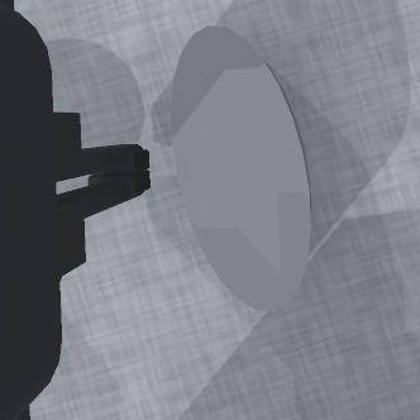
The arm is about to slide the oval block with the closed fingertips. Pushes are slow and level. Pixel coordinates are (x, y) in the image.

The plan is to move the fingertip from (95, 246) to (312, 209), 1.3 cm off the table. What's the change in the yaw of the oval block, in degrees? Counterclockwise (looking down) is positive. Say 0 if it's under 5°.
50
